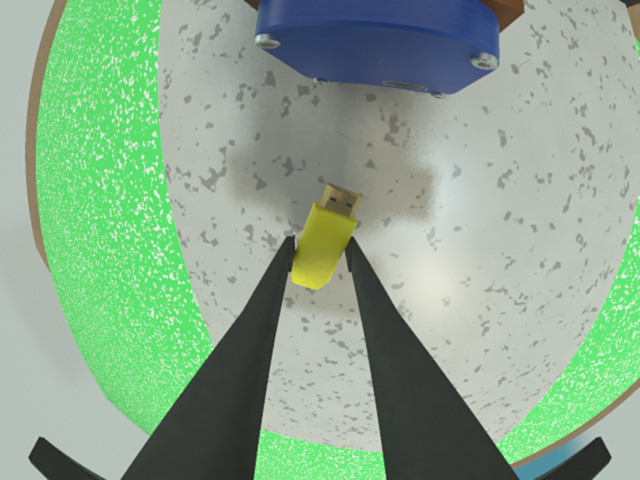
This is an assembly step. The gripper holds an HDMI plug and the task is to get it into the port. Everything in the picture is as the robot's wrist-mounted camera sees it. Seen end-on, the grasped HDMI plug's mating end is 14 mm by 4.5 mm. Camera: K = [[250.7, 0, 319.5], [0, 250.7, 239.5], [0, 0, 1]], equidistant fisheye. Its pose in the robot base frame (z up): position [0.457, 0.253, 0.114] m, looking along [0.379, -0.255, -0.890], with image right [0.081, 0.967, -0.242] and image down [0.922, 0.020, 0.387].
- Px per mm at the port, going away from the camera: 0.6

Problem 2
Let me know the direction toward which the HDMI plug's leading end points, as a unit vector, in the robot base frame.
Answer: [-0.90, 0.43, -0.02]

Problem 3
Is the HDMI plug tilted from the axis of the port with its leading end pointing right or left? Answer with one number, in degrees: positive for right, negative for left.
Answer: 16

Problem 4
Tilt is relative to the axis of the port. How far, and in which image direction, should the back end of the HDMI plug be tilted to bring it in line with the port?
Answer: 16° to the right

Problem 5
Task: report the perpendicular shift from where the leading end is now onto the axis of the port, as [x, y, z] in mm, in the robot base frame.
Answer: [2.8, 16.9, -1.3]

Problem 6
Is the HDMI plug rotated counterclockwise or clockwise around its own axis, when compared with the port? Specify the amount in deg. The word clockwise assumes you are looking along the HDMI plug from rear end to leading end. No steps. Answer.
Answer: Clockwise, 14 deg

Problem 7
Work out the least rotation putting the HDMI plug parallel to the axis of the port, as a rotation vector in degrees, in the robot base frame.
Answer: [0, 1, 16]
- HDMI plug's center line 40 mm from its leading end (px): (308, 274)
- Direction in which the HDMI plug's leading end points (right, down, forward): [0.35, -0.83, -0.44]

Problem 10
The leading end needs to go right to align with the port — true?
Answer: Yes

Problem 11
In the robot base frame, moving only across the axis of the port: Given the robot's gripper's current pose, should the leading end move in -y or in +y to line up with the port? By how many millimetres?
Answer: +y, 17 mm
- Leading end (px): (345, 190)
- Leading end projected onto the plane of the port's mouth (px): (356, 78)
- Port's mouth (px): (405, 85)
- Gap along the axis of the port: 41 mm
